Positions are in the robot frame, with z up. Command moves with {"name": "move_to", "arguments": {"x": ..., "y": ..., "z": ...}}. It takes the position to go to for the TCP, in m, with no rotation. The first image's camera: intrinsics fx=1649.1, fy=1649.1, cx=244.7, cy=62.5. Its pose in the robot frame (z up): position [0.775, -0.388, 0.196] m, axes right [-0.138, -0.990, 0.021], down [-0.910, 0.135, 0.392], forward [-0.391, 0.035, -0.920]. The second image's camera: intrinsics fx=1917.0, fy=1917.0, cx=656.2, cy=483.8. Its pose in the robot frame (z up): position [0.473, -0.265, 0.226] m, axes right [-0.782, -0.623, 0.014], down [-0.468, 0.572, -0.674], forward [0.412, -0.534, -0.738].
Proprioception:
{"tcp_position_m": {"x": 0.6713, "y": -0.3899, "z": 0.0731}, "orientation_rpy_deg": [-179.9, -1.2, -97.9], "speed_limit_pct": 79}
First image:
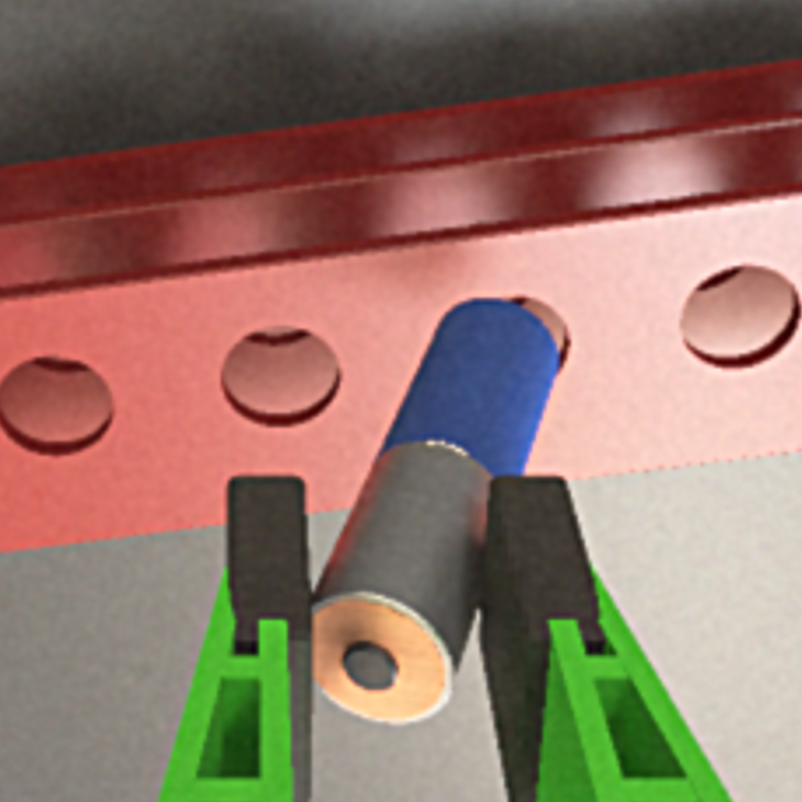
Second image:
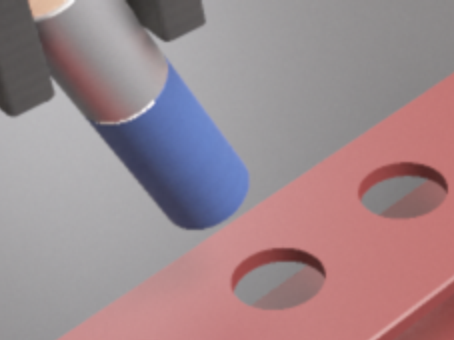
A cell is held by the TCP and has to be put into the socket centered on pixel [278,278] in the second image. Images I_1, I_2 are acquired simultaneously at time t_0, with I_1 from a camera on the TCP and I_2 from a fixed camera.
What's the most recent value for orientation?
[-179.9, -1.2, -97.9]
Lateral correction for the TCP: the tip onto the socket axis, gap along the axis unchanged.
{"name": "move_to", "arguments": {"x": 0.6617, "y": -0.3931, "z": 0.0731}}
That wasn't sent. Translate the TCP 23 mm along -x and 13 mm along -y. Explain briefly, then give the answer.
Now at {"x": 0.6713, "y": -0.3899, "z": 0.0731}
Move by {"x": -0.0230, "y": -0.0130, "z": 0.0000}
x: 0.6713 - 0.0230 = 0.6483
y: -0.3899 - 0.0130 = -0.4029
z: 0.0731 + 0.0000 = 0.0731
So: {"name": "move_to", "arguments": {"x": 0.6483, "y": -0.4029, "z": 0.0731}}
